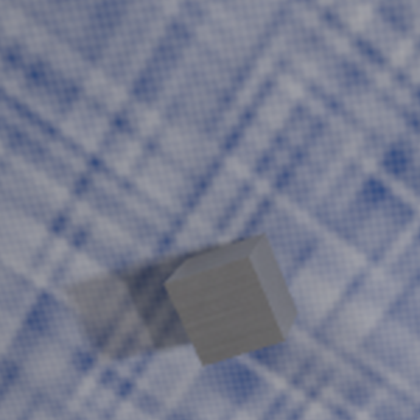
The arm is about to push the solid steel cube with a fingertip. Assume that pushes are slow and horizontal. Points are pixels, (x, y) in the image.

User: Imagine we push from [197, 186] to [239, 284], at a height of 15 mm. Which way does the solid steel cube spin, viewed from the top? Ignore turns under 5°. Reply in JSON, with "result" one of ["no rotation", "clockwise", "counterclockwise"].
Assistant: {"result": "clockwise"}
